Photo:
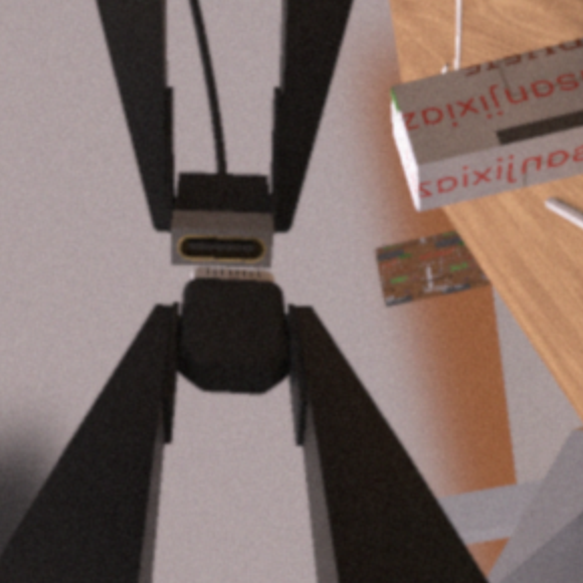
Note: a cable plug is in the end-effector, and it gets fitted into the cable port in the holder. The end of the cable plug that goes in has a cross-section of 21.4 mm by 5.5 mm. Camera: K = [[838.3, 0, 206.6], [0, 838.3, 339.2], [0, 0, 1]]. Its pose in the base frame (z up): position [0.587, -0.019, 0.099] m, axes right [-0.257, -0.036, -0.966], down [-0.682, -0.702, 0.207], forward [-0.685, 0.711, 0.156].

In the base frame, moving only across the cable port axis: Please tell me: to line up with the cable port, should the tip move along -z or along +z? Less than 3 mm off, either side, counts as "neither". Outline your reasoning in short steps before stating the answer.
Move right ≈ -2.8 mm, along [-0.24, -0.05, -0.97]
Move to the far side ≈ -4.4 mm, along [-0.95, -0.21, 0.25]
z: -2.8 × -0.97 + -4.4 × 0.25 = 1.6 mm
Answer: neither
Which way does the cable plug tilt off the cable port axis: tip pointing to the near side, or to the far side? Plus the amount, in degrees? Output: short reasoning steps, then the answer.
Tip at (232, 278)
30 mm back along its center line: (233, 341)
If it were straight, that would be at (233, 341)
The difference has a component of 0.0 px to the near side
At about 3.71 px/mm, that's 0.0 / 3.71 = 0.0 mm
Its back end leans asin(0.0 / 30) = 0° that way
Answer: 0°
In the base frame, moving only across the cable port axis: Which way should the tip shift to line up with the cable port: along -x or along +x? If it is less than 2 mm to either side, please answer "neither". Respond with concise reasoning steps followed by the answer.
Move right ≈ -2.8 mm, along [-0.24, -0.05, -0.97]
Move to the far side ≈ -4.4 mm, along [-0.95, -0.21, 0.25]
x: -2.8 × -0.24 + -4.4 × -0.95 = 4.9 mm
Answer: +x
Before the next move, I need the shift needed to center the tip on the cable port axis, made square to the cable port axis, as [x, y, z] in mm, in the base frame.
[4.8, 1.1, 1.7]
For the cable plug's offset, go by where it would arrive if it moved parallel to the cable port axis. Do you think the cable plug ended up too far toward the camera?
No
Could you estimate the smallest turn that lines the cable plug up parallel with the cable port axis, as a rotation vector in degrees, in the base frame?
[0, 0, 0]
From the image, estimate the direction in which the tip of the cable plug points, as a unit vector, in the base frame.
[-0.22, 0.98, 0.00]
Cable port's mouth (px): (221, 248)
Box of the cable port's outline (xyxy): [180, 236, 263, 260]
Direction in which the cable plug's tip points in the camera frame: [0.02, -0.54, 0.84]
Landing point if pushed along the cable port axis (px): (232, 263)
